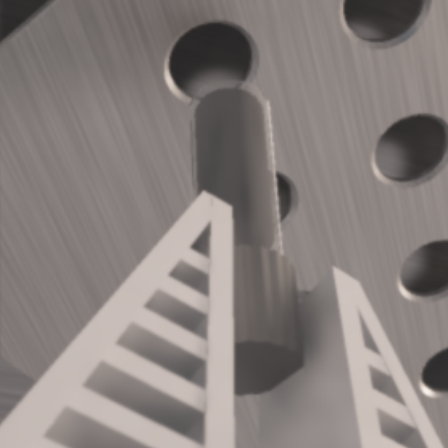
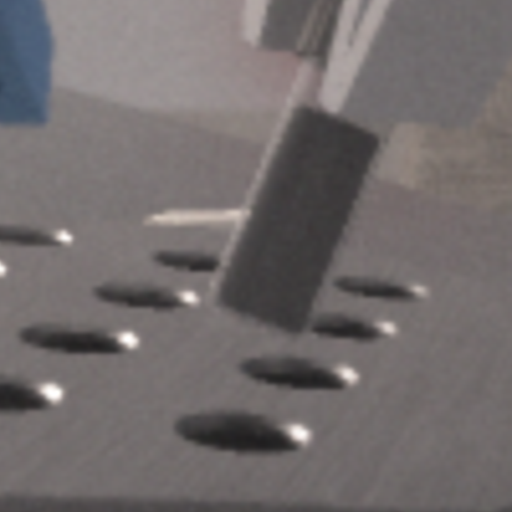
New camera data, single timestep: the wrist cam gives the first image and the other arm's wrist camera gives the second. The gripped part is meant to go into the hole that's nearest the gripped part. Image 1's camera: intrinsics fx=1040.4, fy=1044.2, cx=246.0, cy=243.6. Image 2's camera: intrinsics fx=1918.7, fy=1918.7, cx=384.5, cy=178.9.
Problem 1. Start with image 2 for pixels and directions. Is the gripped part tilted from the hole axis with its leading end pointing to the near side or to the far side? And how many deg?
near side, 14°
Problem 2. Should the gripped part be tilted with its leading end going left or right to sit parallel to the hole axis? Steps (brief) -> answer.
Leading end at (253, 325)
20 mm back along its center line: (321, 161)
If it were straight, that would be at (272, 150)
The difference has a component of 50.7 px right
At about 8.92 px/mm, that's 50.7 / 8.92 = 5.7 mm
Its rear end leans asin(5.7 / 20) = 17° that way, so its leading end points left
=> right
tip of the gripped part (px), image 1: (228, 104)
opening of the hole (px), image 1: (212, 65)
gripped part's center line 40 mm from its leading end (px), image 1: (242, 338)
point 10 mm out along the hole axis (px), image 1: (224, 94)
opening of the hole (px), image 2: (241, 431)
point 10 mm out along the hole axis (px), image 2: (250, 346)
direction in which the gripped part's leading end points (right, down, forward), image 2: [-0.38, 0.92, -0.10]
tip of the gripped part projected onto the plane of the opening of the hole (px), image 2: (242, 430)
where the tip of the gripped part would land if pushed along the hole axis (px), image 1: (213, 67)
